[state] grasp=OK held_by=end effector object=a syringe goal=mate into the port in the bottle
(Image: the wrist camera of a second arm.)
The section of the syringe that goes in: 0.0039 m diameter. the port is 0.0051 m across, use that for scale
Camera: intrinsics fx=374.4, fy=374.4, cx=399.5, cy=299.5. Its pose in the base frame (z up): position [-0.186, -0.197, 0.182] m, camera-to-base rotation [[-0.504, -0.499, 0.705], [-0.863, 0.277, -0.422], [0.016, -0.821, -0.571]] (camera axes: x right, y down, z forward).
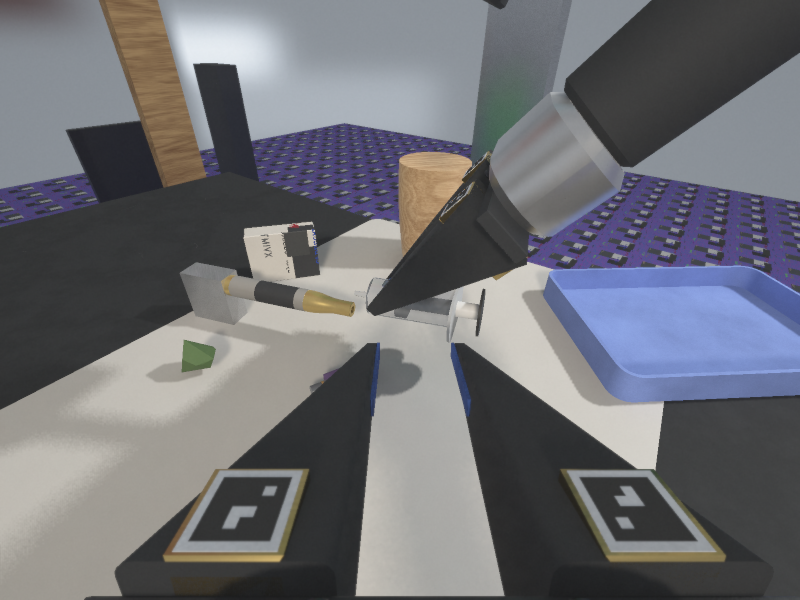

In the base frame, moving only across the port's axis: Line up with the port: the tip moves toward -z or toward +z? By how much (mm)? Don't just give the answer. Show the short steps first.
Move toward the bottom of the picture ≈ 11.1 mm, along [-0.41, 0.45, -0.79]
Move away from the viewer ≈ 10.7 mm, along [0.54, -0.58, -0.61]
z: 11.1 × -0.79 + 10.7 × -0.61 = -15.3 mm
Answer: -z, 15.3 mm
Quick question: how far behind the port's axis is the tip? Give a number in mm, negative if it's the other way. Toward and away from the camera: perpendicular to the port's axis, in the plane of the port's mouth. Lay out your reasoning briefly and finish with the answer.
Tip at (355, 293), port at (352, 309)
Gap along the axis ≈ 3.4 mm
Pushed straight in, it lands at (350, 292)
Its miss has a component of 5.8 px toward the viewer
Scale that way ≈ 0.54 px/mm
Offset = 5.8 / 0.54 = 10.7 mm
Answer: -10.7
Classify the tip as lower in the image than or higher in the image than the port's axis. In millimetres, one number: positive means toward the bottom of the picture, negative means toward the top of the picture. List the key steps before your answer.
Tip at (355, 293), port at (352, 309)
Gap along the axis ≈ 3.4 mm
Pushed straight in, it lands at (350, 292)
Its miss has a component of 16.7 px toward the top of the picture
Scale that way ≈ 1.5 px/mm
Offset = 16.7 / 1.5 = 11.1 mm
Answer: -11.1
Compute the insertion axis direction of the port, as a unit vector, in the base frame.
[0.74, 0.68, 0.00]
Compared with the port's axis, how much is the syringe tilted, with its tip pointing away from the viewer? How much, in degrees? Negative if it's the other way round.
1
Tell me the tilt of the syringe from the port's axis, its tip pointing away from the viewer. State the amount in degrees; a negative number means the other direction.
1
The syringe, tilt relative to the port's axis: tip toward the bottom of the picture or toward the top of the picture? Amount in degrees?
down, 2°
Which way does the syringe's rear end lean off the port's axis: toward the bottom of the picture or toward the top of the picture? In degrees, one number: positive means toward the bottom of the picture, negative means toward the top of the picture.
-2
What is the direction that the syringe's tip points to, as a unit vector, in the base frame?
[0.74, 0.68, -0.04]
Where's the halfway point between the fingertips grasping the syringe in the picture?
(379, 298)
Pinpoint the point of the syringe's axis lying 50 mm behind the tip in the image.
(430, 304)
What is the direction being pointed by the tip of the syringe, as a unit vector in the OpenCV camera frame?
[-0.96, -0.15, 0.26]
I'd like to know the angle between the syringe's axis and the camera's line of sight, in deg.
68°
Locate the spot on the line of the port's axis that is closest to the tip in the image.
(357, 310)
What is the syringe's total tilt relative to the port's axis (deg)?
2°
